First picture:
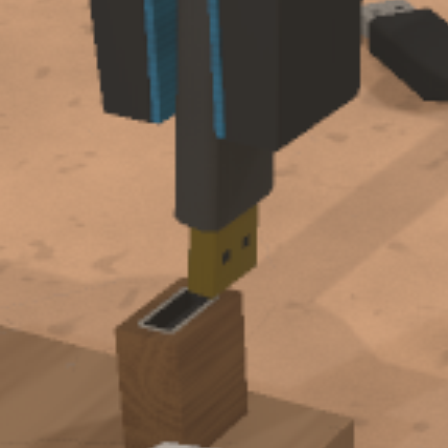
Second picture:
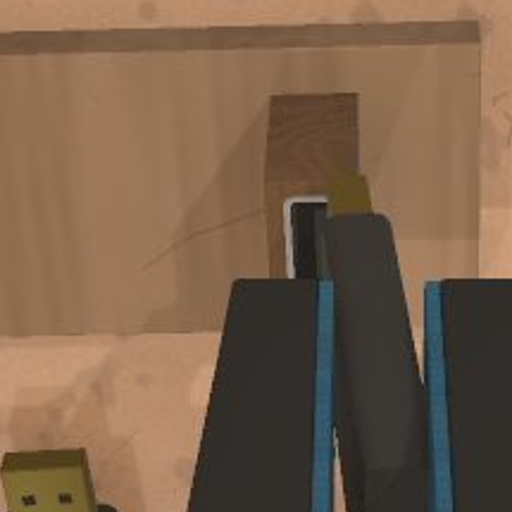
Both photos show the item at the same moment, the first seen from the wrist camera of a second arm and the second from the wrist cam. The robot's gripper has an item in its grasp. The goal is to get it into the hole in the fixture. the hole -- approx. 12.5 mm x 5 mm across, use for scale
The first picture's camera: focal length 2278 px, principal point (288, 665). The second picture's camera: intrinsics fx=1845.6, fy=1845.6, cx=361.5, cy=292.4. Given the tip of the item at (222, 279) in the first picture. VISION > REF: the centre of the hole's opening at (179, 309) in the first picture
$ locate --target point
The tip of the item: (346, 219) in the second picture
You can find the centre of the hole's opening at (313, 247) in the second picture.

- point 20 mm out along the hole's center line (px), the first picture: (170, 182)
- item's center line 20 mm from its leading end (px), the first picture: (225, 154)
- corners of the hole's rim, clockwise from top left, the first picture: (141, 324), (187, 288), (215, 295), (170, 331)
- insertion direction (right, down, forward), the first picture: [0.03, 0.81, 0.59]
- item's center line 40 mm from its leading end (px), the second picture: (382, 443)
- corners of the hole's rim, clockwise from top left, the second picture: (289, 202), (333, 201), (336, 290), (294, 291)
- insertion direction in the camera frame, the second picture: [0.00, -0.57, 0.82]
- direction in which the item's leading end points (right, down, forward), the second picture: [-0.09, -0.57, 0.82]
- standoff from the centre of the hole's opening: 3.2 mm
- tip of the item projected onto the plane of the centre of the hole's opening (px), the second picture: (346, 204)
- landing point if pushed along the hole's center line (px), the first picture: (223, 299)
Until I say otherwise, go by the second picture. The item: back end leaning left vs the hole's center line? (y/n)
no
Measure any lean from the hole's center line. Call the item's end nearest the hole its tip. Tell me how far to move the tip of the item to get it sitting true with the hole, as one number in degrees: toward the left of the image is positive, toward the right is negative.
-5°
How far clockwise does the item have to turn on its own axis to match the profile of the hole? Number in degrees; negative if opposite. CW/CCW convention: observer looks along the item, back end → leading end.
-2
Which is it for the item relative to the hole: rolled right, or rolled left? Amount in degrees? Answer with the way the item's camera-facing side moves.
right, 2°
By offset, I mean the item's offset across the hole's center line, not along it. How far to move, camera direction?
6.1 mm away from the camera.
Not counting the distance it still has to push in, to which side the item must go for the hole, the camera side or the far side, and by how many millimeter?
To the far side, 6.1 mm.
